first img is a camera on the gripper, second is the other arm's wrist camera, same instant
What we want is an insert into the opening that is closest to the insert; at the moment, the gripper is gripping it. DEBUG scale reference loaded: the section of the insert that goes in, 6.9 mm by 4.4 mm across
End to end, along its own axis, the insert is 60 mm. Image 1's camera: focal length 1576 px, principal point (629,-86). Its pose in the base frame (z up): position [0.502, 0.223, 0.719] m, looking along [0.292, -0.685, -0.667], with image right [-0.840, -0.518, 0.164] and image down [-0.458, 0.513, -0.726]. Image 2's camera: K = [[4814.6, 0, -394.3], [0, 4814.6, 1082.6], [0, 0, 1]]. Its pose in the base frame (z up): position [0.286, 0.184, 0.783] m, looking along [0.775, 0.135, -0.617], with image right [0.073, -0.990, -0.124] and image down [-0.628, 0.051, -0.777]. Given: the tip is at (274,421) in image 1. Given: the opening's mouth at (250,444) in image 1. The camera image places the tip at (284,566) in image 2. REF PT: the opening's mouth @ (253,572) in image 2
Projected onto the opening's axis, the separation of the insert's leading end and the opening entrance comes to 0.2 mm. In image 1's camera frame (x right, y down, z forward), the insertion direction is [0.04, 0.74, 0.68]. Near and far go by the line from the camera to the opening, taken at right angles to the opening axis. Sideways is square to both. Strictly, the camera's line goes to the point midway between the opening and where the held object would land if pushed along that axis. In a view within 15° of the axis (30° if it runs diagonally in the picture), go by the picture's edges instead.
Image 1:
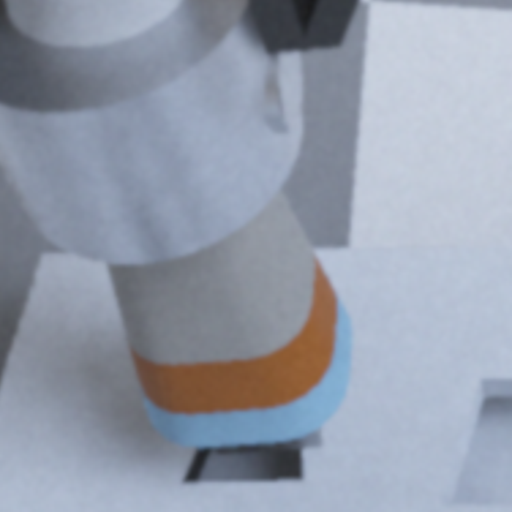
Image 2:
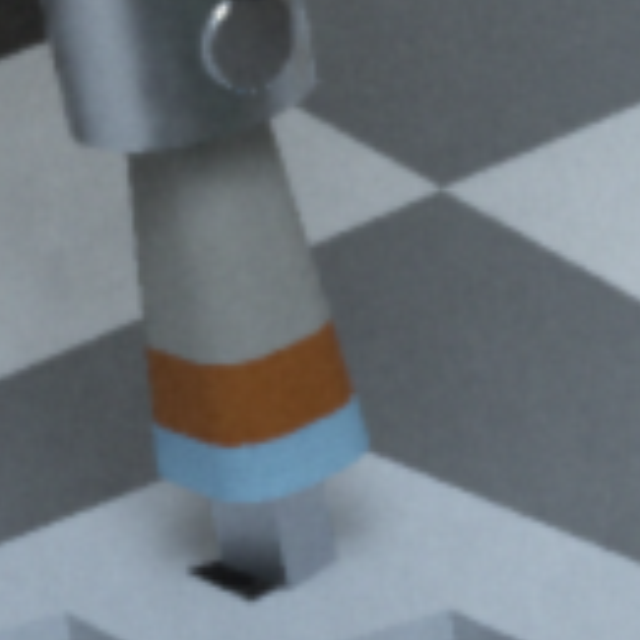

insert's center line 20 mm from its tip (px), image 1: (205,251)
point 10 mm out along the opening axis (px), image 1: (216,360)
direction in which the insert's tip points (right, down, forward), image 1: [0.04, 0.71, 0.70]
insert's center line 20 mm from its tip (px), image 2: (223,262)
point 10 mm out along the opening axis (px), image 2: (227,420)
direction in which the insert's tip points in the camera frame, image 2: [0.25, 0.85, 0.47]
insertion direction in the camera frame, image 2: [0.21, 0.86, 0.45]
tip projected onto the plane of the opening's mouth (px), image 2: (285,569)
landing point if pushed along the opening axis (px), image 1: (275,423)

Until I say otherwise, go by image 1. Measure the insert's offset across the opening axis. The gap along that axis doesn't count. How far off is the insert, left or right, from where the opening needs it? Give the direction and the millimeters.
1.9 mm right

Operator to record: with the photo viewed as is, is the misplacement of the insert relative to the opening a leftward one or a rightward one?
Rightward

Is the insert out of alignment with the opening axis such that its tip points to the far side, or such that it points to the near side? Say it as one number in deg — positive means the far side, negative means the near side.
2

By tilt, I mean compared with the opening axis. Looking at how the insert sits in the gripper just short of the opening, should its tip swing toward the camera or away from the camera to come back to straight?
Its tip should swing 2° toward the camera.

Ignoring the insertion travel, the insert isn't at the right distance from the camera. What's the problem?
It's too far from the camera.

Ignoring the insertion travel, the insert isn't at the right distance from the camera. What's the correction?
Bring it closer to the camera.
